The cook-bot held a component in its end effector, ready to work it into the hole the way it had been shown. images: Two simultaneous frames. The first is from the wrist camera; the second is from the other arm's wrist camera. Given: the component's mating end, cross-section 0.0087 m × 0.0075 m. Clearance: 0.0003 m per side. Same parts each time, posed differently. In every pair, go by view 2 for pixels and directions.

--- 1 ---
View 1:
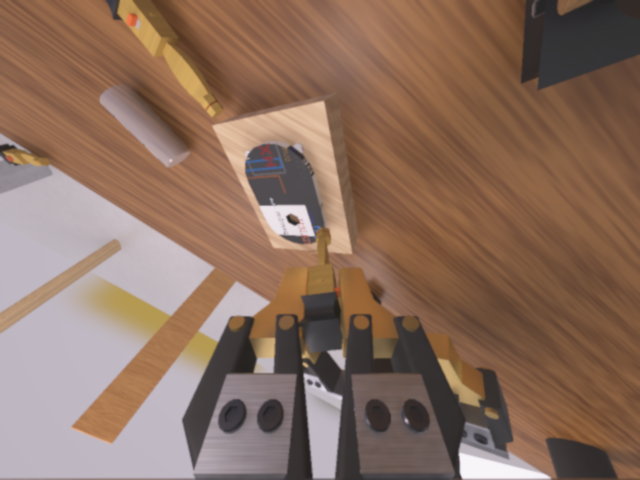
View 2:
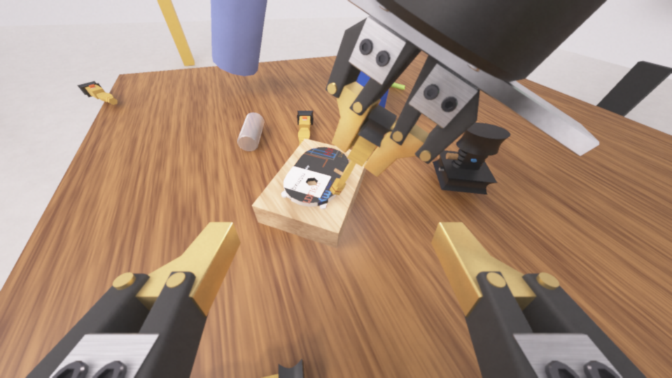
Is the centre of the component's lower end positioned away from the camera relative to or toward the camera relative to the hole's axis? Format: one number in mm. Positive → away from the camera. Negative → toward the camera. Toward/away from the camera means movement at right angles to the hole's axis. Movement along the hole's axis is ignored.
-12.6

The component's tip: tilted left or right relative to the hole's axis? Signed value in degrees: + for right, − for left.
-19.9

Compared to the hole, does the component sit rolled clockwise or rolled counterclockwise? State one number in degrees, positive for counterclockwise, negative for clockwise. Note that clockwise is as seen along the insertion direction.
-1.0

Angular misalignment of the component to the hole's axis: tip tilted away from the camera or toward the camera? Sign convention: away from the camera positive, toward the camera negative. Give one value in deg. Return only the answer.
3.5
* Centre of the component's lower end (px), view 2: [335, 190]

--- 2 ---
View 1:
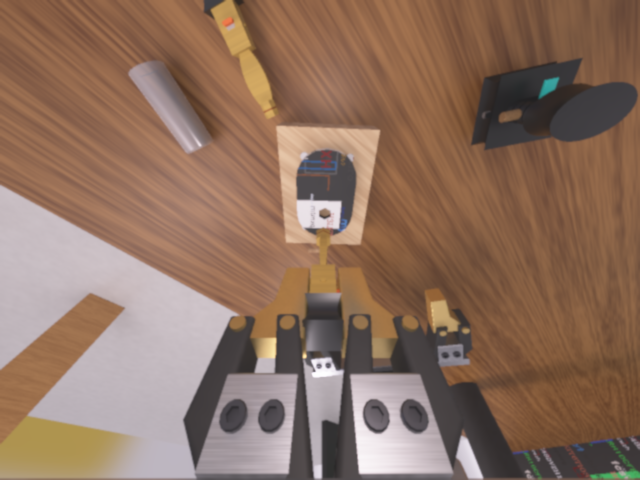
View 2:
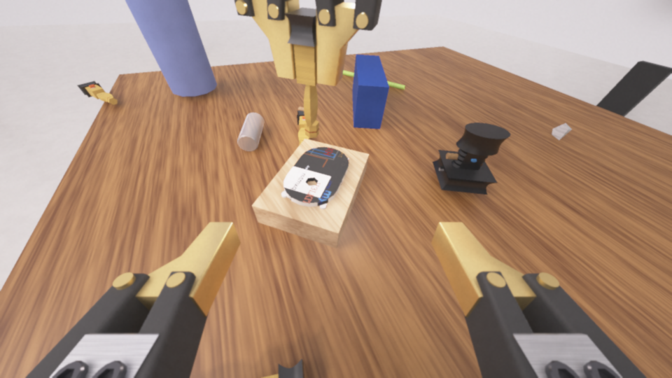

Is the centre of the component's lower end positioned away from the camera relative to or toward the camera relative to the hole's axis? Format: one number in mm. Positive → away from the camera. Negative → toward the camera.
6.7

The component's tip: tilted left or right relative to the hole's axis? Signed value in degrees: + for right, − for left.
0.1

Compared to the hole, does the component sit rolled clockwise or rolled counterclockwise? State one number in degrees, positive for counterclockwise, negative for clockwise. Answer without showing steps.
2.1

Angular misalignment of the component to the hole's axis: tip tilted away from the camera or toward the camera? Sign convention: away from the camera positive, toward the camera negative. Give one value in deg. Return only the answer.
-0.1
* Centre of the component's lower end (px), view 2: [312, 134]
